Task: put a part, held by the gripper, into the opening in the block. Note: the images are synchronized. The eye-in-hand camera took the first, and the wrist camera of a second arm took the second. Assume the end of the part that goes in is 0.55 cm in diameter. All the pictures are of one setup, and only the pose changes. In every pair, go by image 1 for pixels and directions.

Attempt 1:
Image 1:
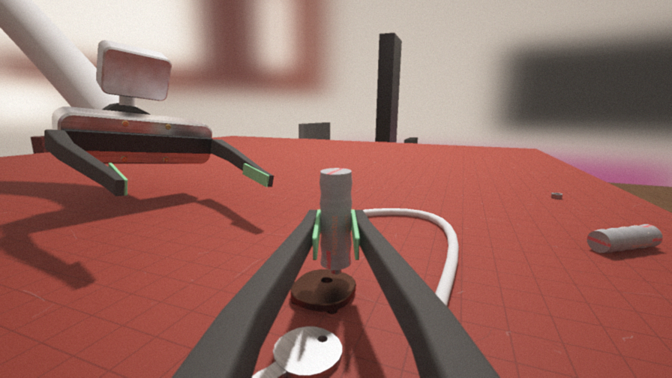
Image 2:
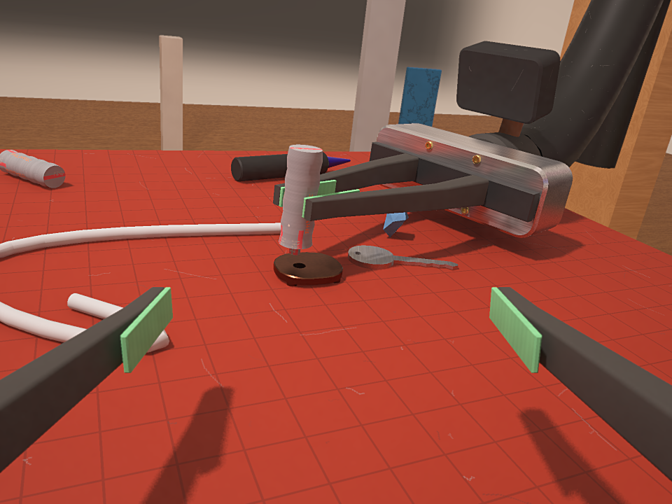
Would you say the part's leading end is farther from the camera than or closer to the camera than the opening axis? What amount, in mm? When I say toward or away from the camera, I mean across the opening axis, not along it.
Closer, 0.4 mm
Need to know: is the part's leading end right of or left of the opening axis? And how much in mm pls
Right, 4.6 mm
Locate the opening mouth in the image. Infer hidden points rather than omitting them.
[326, 279]
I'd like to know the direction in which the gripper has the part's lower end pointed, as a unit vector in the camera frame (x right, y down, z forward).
[0.00, 0.97, 0.25]
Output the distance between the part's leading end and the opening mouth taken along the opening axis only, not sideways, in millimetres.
4.7 mm

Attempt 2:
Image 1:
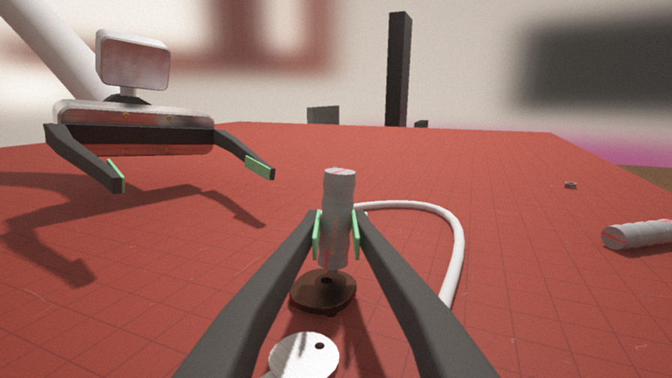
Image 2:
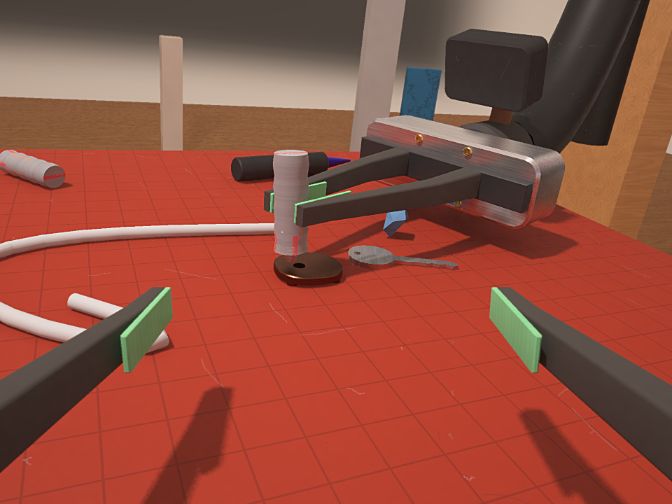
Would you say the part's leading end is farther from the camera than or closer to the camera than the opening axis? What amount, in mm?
Farther, 3.1 mm
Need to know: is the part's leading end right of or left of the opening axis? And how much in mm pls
Right, 2.7 mm
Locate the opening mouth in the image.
[326, 280]
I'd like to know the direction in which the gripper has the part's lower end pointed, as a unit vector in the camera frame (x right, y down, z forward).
[-0.08, 0.97, 0.24]
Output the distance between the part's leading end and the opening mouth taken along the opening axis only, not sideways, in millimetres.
2.8 mm

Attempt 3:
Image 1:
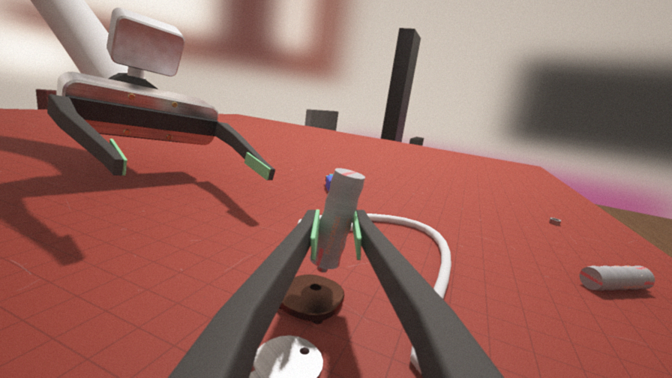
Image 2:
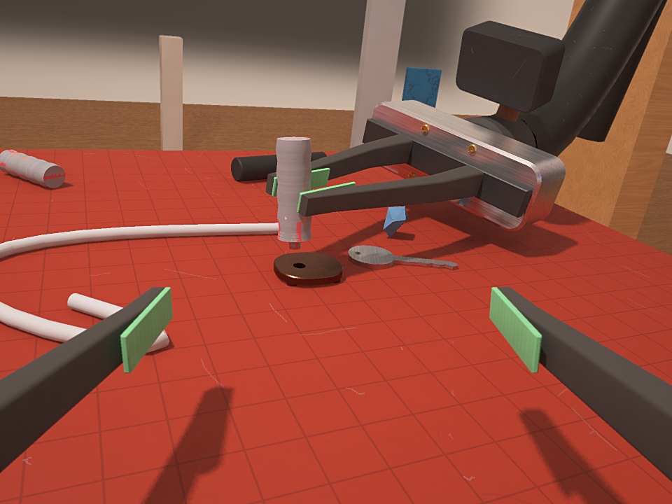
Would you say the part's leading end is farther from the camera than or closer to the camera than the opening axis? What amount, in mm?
Farther, 2.0 mm
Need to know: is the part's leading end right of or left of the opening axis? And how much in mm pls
Right, 2.0 mm
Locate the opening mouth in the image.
[315, 286]
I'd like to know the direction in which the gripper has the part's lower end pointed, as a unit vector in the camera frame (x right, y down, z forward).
[-0.26, 0.93, 0.26]
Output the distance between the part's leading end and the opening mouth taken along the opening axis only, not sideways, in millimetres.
8.7 mm

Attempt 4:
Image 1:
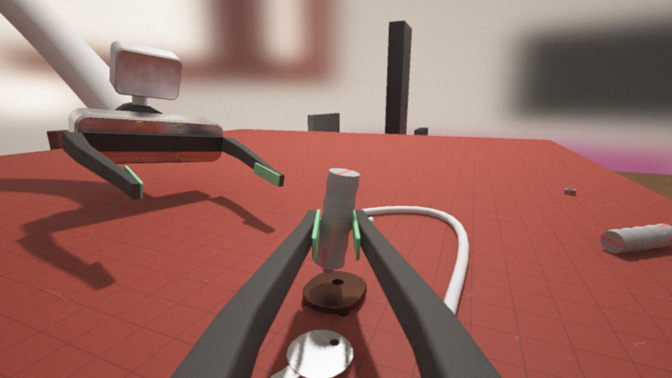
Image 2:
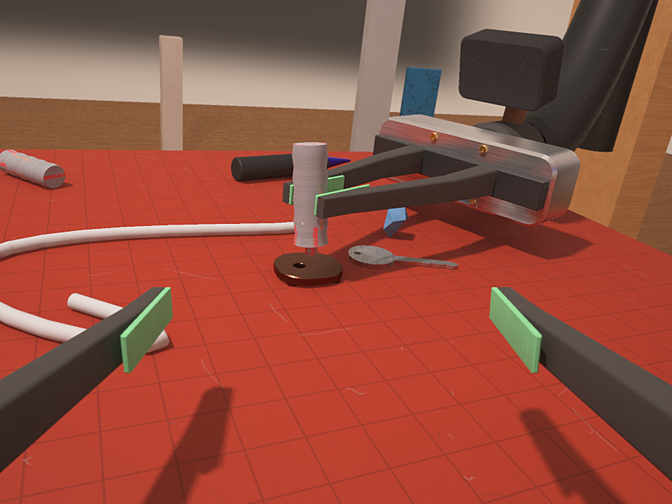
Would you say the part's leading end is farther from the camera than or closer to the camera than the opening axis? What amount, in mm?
Closer, 2.2 mm
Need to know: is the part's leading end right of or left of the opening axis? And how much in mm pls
Left, 4.9 mm
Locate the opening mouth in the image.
[337, 281]
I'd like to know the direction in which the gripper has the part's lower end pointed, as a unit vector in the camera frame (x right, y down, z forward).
[-0.16, 0.95, 0.26]
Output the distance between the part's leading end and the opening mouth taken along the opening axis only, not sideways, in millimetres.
7.4 mm

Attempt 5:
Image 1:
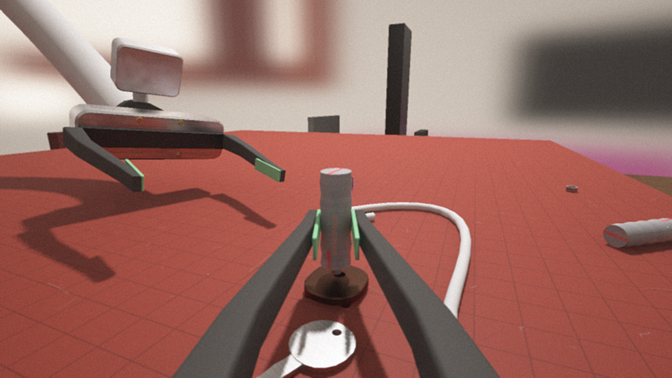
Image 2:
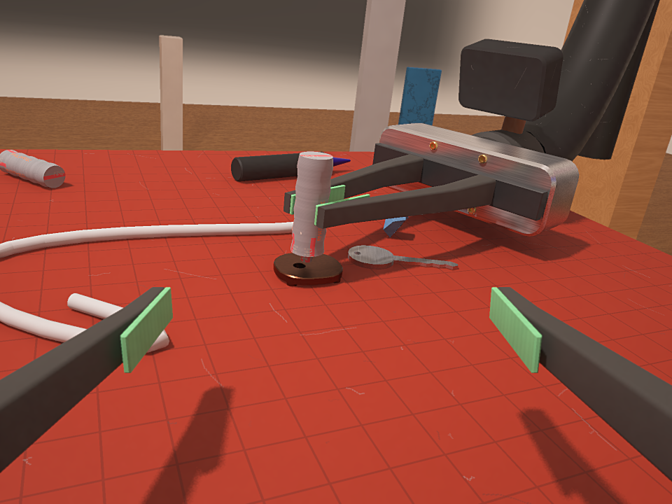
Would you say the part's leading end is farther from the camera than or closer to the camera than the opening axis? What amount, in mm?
Closer, 2.6 mm
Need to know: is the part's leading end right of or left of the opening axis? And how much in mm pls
Left, 1.8 mm
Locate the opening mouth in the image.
[339, 274]
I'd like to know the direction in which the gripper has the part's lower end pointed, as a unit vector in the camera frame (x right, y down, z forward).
[0.00, 0.97, 0.25]
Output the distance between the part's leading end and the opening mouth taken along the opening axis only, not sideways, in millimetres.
2.8 mm
